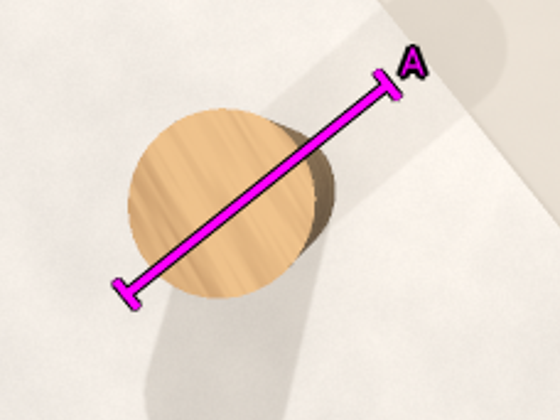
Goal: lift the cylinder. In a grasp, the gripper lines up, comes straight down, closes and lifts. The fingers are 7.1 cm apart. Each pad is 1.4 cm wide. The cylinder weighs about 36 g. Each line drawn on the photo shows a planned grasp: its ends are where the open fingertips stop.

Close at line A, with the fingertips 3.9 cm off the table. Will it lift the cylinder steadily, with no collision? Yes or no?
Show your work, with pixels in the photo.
Open fingertips: (126, 294) and (387, 84)
Way in: clear.
The fingers overlap it by 2.4 cm from their tips.
Width at the pads: 3.4 cm
Once gripped, the pads press on it head-on.
Weight: about 36 g
Center of mass: (249, 196), 0.1 cm horizontally from the middle of where it's gripped
The pads can hold that.
Answer: Yes
